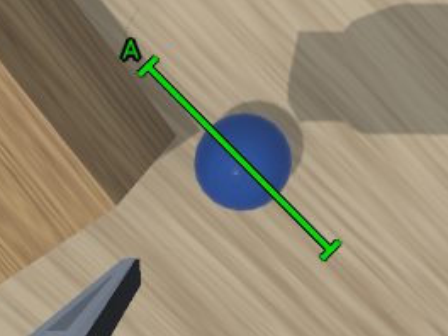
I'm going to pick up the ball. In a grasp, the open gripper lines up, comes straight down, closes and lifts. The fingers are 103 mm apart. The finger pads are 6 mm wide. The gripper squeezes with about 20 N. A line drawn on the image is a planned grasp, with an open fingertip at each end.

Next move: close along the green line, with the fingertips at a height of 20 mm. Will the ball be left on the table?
No
